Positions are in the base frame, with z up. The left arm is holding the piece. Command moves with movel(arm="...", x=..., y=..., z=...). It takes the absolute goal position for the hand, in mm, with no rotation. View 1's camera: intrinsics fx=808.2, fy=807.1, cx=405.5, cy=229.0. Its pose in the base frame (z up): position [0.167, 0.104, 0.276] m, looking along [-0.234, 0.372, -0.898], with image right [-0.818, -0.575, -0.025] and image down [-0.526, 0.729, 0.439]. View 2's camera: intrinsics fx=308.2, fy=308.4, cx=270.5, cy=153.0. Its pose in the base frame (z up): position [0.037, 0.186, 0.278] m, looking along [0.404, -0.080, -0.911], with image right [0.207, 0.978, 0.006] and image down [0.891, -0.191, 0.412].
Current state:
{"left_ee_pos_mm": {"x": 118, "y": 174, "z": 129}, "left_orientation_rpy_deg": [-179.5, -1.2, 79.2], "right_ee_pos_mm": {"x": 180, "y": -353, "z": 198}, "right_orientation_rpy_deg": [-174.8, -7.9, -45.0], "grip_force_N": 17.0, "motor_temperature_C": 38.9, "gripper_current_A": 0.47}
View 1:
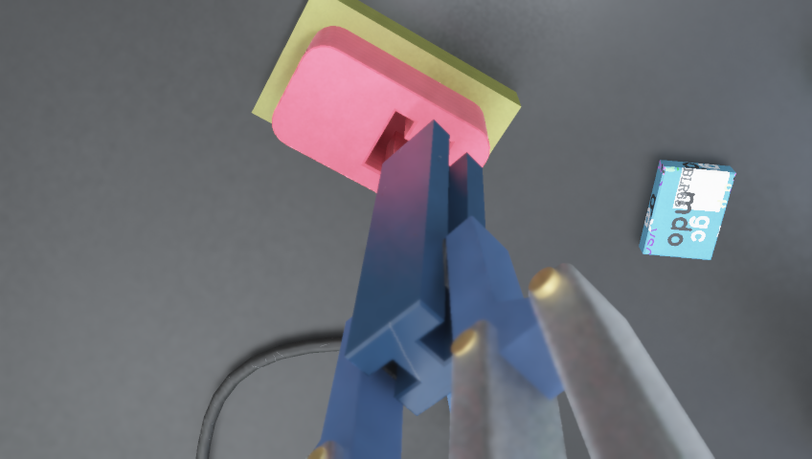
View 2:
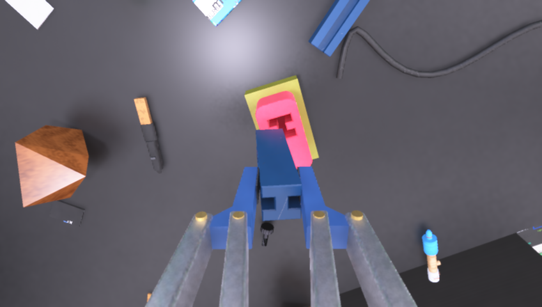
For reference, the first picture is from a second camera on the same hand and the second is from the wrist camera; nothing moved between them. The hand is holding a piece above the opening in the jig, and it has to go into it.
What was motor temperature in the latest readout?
38.9 C
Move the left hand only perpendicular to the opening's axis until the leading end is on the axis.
movel(arm="left", x=120, y=184, z=129)
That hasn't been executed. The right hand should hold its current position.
movel(arm="right", x=180, y=-353, z=198)
